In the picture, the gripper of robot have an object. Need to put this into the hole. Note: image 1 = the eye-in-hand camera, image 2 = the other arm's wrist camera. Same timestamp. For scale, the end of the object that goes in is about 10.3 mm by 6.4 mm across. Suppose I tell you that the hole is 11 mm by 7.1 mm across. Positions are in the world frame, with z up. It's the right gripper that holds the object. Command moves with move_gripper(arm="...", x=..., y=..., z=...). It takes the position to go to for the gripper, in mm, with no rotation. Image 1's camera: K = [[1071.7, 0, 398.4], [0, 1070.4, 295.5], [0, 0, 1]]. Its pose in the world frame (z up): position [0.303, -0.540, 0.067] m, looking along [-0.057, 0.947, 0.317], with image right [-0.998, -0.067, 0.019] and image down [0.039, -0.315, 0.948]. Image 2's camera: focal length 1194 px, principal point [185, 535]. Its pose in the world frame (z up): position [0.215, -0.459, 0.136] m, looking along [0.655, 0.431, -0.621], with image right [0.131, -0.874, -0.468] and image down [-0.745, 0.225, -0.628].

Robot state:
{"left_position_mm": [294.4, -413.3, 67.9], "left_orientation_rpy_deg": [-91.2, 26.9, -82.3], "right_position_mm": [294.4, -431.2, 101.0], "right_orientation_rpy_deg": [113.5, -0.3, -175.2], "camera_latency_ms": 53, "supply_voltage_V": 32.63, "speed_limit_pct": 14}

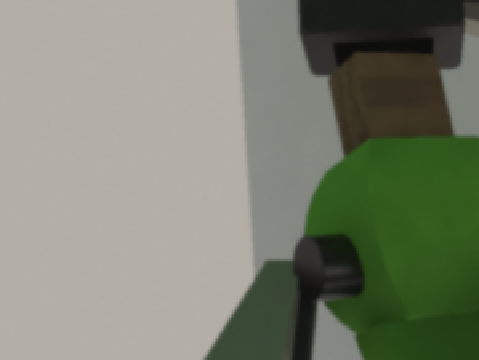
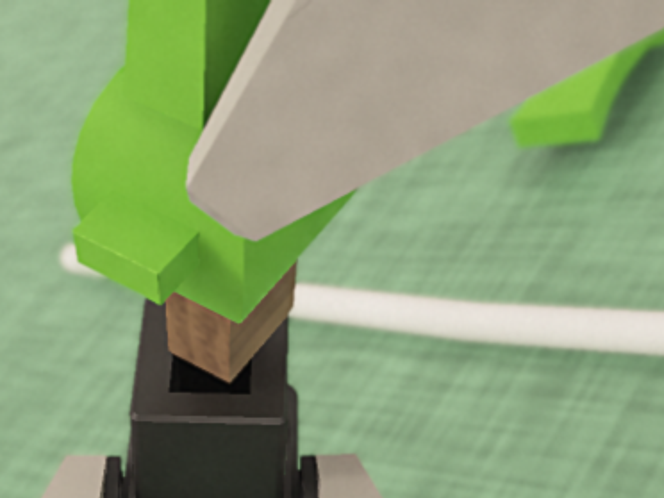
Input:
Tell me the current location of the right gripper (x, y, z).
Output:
[294.4, -431.2, 101.0]
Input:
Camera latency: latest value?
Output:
53 ms
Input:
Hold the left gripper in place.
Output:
move_gripper(arm="left", x=294.4, y=-413.3, z=67.9)
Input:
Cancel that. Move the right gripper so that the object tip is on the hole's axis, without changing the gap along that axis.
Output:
move_gripper(arm="right", x=294.0, y=-429.7, z=101.8)
